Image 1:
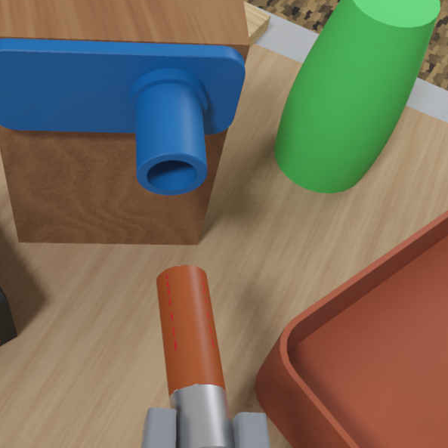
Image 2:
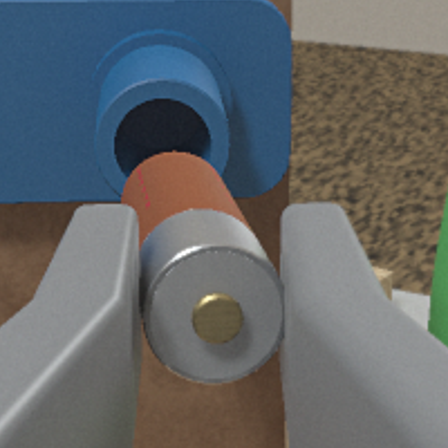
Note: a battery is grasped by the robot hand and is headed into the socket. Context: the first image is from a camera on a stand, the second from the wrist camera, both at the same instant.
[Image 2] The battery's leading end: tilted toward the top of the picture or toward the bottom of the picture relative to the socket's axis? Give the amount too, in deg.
5° down

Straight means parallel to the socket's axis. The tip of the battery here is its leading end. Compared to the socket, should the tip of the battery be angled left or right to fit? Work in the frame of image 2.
Right.

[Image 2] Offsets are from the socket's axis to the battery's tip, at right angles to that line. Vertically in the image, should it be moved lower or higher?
Lower

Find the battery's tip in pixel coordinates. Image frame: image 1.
(181, 277)

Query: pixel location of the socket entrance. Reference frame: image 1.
(171, 175)

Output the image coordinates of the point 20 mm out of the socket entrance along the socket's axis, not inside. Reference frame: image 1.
(174, 229)

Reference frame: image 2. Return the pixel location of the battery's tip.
(174, 203)

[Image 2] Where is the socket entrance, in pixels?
(162, 146)

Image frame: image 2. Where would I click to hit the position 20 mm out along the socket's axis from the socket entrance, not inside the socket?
(165, 181)

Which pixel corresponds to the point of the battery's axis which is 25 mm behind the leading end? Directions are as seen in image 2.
(191, 250)

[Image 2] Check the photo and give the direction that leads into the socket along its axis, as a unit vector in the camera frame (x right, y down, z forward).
[-0.06, -0.35, 0.94]

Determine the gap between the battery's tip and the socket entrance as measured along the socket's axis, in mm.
37

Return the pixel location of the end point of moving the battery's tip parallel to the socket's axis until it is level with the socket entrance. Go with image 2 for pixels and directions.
(168, 134)

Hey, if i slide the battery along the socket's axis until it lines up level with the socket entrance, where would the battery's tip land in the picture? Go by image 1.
(175, 172)

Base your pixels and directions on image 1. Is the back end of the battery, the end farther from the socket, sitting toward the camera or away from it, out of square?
Toward the camera

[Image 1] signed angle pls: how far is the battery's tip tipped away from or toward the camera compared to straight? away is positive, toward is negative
+4°

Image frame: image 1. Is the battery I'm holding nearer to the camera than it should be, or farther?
It's nearer than it should be.

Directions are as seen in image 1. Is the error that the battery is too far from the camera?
No
